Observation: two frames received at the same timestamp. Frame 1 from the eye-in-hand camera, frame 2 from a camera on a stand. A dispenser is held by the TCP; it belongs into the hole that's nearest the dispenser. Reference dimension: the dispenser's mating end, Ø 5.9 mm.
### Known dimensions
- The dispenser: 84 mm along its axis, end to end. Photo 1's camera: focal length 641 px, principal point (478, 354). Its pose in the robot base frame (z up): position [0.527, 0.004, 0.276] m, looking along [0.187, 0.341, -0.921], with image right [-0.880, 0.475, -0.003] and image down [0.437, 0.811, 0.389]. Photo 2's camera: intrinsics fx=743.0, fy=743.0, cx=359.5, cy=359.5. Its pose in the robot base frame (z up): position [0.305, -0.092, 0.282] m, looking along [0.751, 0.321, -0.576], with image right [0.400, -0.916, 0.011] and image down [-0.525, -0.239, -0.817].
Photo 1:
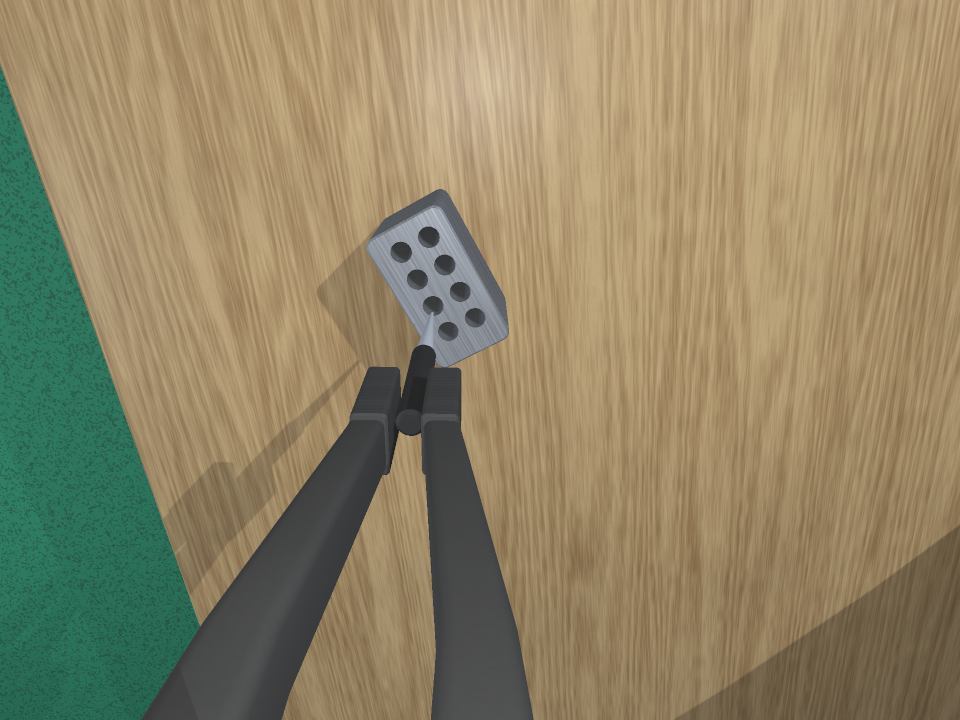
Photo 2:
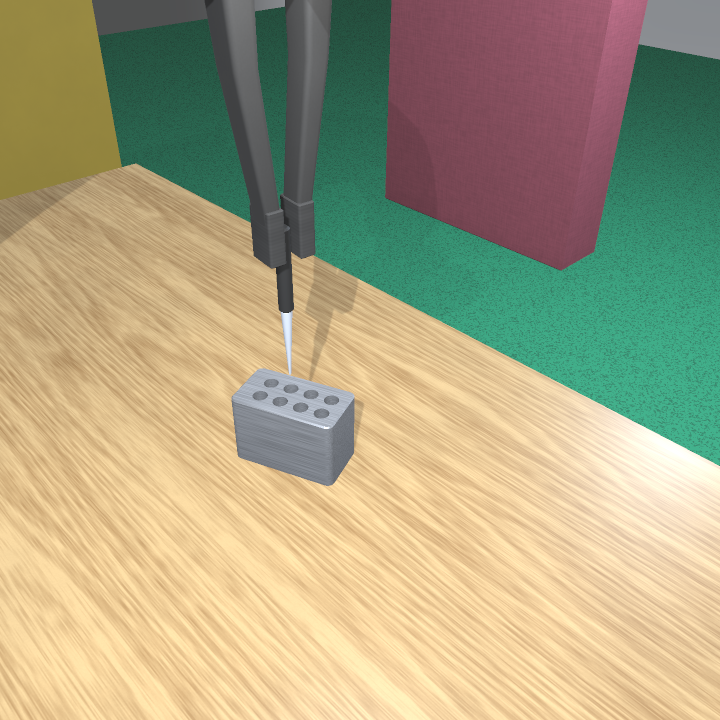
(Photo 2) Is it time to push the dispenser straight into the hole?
Yes. It's lined up and straight, so guide it straight in.
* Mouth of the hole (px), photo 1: (433, 306)
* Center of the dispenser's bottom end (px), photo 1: (432, 313)
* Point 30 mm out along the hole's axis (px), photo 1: (427, 333)
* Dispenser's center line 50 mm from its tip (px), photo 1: (421, 368)
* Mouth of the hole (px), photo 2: (290, 388)
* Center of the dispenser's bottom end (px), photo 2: (290, 373)
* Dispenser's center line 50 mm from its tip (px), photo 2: (285, 291)
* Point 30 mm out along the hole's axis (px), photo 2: (288, 342)
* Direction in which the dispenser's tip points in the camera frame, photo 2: [-0.01, 0.82, 0.58]
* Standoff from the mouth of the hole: 10.3 mm
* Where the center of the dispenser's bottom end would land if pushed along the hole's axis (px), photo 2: (290, 389)
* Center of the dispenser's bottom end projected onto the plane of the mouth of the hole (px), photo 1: (433, 304)
